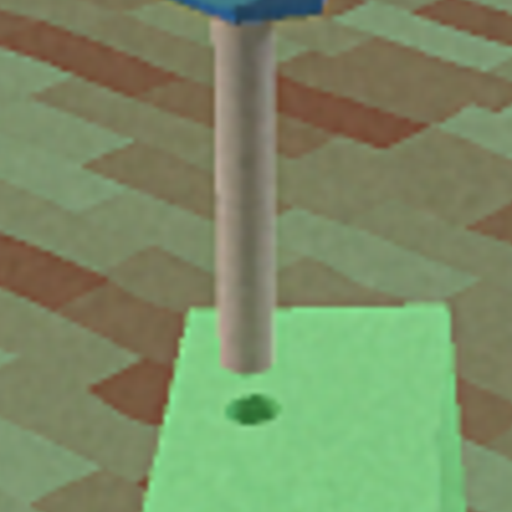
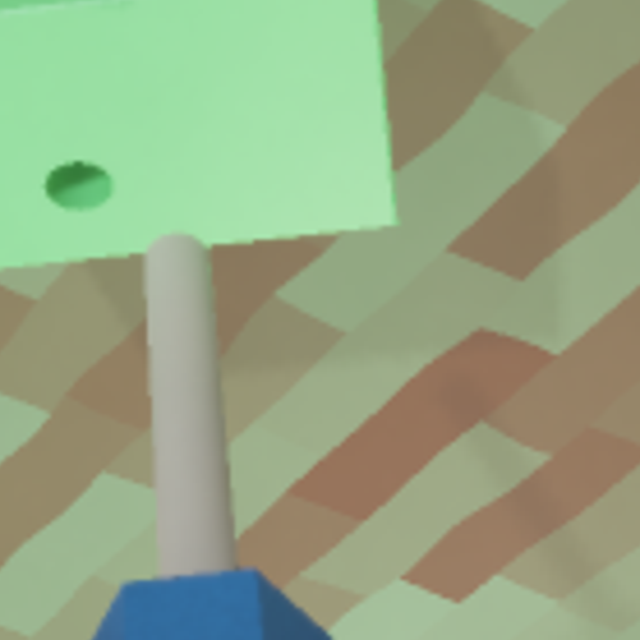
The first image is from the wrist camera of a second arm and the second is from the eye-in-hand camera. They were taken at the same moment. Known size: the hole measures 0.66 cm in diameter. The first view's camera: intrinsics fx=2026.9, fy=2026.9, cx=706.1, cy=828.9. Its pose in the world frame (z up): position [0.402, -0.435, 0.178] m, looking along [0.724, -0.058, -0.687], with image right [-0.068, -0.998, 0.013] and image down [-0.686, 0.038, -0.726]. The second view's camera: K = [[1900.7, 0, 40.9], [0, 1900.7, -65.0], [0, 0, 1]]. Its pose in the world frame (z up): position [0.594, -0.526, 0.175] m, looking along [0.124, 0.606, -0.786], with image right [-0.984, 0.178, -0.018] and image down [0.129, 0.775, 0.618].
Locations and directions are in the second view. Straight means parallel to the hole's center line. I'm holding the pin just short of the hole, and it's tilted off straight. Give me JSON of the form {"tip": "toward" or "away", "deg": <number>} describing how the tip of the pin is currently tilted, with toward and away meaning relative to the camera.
{"tip": "away", "deg": 8}

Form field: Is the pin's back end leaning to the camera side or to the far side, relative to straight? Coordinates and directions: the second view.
The back end leans 8° to the camera side.

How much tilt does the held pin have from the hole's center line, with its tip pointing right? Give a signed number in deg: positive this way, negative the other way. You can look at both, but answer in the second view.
0

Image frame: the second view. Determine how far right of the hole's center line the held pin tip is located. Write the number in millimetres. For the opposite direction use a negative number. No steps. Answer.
+9

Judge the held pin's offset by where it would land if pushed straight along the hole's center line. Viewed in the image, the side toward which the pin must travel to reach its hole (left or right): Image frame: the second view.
Left

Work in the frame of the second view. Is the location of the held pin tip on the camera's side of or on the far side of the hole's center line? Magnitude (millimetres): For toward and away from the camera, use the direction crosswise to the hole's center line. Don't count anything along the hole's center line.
3 mm to the camera's side

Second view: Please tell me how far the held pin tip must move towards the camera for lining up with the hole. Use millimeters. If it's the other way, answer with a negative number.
-3
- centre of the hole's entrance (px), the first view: (253, 409)
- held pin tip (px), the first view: (246, 362)
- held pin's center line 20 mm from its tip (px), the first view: (244, 198)
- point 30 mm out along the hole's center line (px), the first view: (214, 171)
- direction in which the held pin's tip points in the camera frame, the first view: [-0.15, 0.71, 0.69]
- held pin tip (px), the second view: (177, 256)
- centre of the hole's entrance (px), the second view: (79, 186)
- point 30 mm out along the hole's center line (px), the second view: (78, 446)
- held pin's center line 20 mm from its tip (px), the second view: (188, 417)
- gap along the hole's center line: 12 mm
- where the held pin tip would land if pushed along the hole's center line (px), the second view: (172, 163)
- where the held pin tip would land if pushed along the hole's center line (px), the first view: (260, 451)

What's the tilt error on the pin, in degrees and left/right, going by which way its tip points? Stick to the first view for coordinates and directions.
7° left
